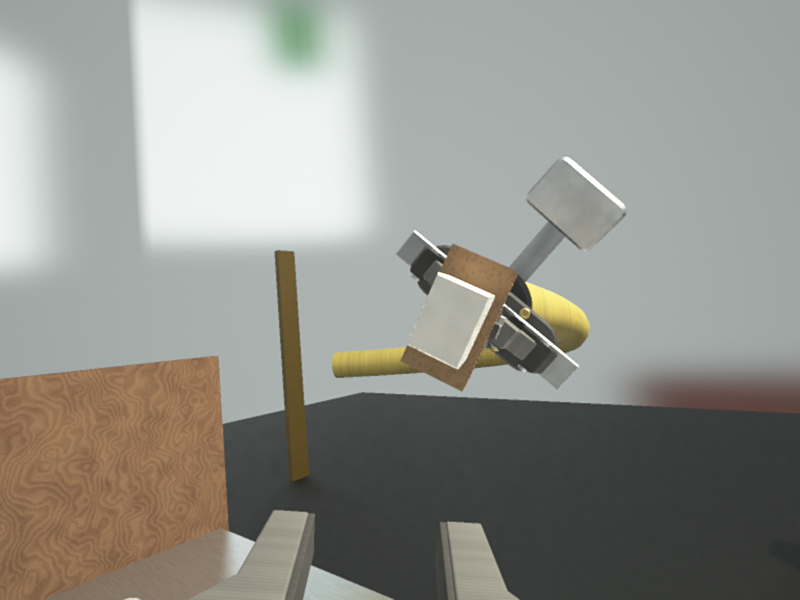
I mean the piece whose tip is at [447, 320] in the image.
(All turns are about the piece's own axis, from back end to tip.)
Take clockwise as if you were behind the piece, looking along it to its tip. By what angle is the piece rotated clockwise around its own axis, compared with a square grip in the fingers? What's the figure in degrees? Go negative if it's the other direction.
16

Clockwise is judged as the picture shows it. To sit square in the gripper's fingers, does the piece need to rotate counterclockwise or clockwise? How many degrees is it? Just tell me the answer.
16 deg clockwise

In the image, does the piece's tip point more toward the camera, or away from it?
Toward

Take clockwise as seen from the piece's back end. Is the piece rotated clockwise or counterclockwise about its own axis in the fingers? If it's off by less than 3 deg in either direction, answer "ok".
Clockwise
